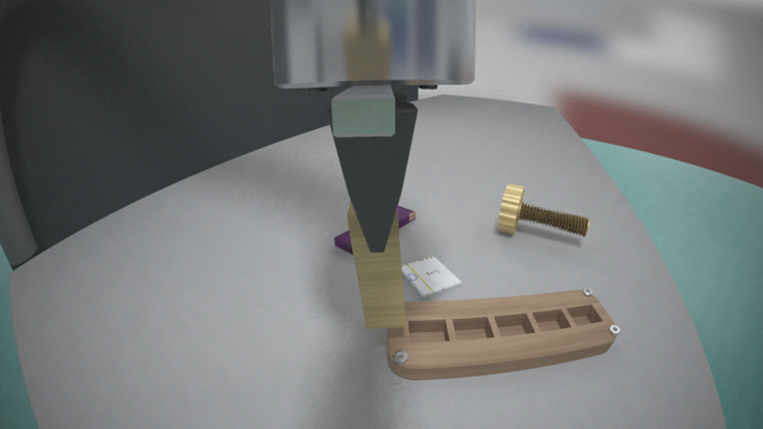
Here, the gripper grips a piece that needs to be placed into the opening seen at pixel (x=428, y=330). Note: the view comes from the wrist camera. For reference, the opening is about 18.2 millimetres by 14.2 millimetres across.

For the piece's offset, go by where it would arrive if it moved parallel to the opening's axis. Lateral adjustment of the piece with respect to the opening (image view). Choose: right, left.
Right
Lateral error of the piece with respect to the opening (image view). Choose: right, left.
Left
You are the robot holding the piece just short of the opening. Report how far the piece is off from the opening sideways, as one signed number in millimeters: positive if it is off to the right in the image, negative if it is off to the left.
-19.5 mm
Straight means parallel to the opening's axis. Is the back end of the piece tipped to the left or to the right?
left
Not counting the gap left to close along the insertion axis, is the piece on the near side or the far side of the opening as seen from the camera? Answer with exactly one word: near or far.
near
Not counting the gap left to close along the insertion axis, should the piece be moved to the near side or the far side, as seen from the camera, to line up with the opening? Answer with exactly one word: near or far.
far
